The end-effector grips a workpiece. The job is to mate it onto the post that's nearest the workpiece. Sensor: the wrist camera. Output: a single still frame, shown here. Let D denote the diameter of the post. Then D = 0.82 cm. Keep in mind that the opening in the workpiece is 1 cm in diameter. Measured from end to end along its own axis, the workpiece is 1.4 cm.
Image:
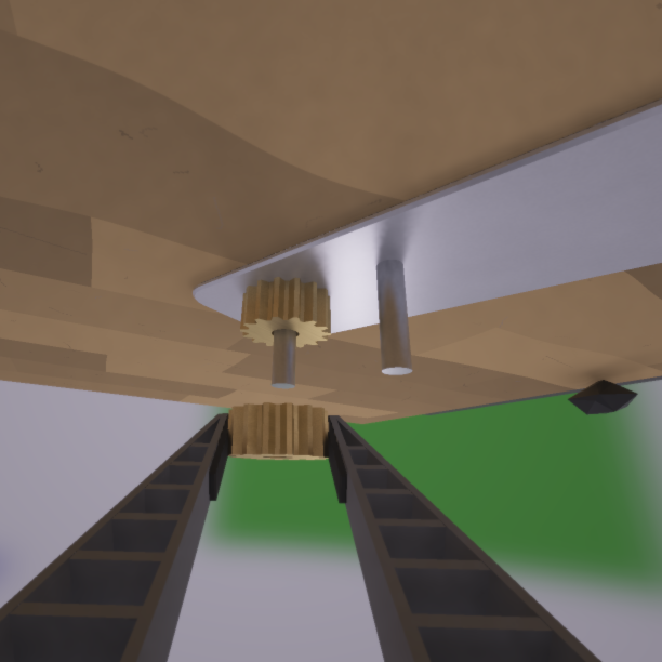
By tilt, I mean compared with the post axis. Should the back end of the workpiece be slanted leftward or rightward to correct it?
It should be slanted leftward.
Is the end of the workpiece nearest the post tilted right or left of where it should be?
left
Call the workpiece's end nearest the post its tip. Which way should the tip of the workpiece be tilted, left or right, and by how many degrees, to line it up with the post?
Right, 2 degrees
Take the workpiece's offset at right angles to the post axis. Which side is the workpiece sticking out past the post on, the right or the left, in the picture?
left
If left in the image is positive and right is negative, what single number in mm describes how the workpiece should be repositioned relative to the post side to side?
-1 mm
